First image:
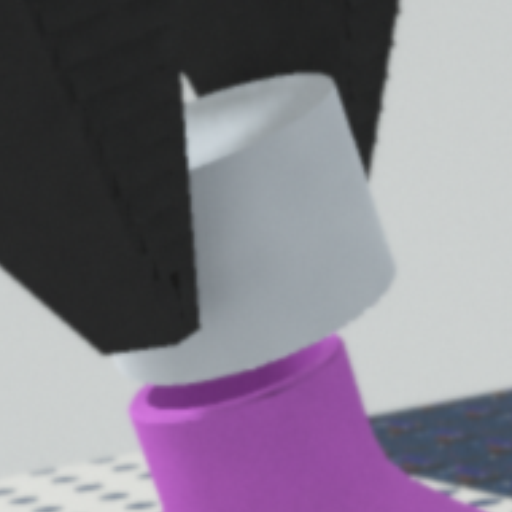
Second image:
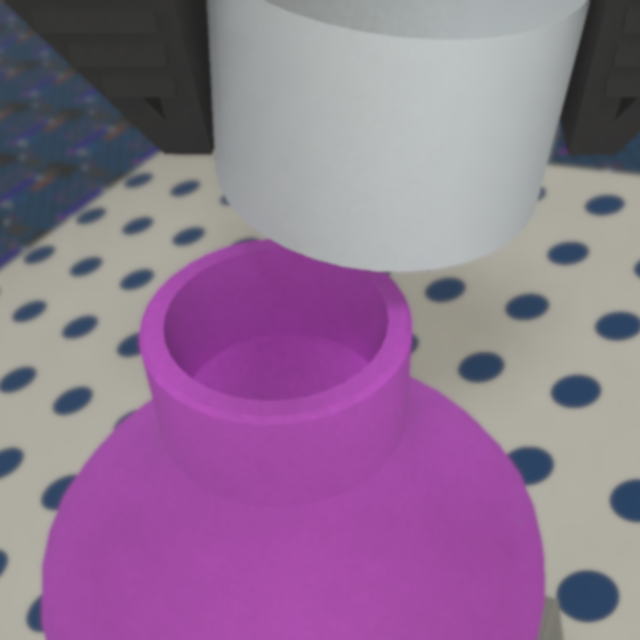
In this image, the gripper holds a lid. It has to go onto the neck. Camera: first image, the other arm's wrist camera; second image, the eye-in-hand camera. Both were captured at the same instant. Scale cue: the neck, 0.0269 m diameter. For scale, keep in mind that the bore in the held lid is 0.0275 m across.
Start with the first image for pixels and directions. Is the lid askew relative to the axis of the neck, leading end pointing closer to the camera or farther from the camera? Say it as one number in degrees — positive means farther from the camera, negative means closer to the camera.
3
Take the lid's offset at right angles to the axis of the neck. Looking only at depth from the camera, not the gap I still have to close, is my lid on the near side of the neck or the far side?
It's on the near side.
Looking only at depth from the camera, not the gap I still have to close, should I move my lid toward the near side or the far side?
Toward the far side.
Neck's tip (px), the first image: (234, 371)
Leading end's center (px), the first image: (256, 316)
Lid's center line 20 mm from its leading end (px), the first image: (193, 145)
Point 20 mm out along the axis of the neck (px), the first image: (181, 211)
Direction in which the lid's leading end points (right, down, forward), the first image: [0.33, 0.86, 0.38]
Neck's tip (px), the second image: (276, 318)
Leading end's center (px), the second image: (379, 170)
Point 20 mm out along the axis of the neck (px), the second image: (260, 137)
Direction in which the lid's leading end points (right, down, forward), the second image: [-0.10, 0.67, 0.74]
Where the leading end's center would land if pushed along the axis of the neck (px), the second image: (377, 245)
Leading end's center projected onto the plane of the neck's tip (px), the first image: (281, 393)
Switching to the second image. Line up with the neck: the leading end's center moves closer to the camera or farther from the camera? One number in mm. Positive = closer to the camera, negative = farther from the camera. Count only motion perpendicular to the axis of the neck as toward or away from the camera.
11.4
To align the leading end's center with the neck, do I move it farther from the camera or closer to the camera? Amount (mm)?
Closer, 11.4 mm
